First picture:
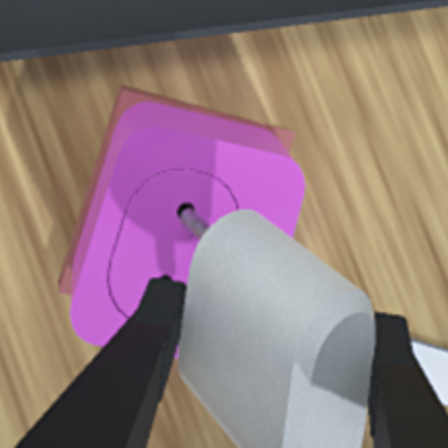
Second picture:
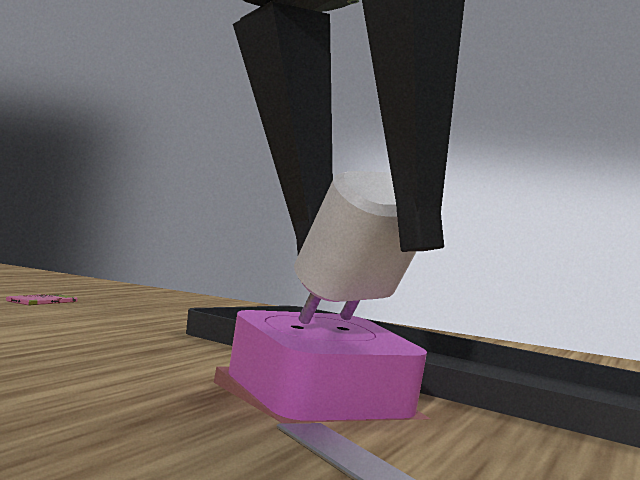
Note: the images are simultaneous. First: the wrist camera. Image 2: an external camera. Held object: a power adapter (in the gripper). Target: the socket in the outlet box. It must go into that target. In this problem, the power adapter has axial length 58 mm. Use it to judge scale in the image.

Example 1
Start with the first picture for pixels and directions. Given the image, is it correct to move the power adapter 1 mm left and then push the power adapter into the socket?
Not yet. Swing the power adapter's rear end 23° left and 13° to the near side, pivoting on its tip. Roll it 11° clockwise, as seen from its rear end. Then make that move, and guide it straight in.
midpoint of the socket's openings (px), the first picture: [175, 247]
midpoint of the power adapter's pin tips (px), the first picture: [180, 252]
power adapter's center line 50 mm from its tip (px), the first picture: [311, 378]
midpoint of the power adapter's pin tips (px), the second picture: [324, 319]
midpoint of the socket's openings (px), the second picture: [320, 327]
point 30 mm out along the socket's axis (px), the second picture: [333, 247]
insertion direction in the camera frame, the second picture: [-0.16, 0.98, 0.13]
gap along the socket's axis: 4 mm
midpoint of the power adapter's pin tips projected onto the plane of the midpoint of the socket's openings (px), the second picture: [323, 328]
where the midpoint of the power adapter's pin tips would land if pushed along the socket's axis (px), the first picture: [178, 245]
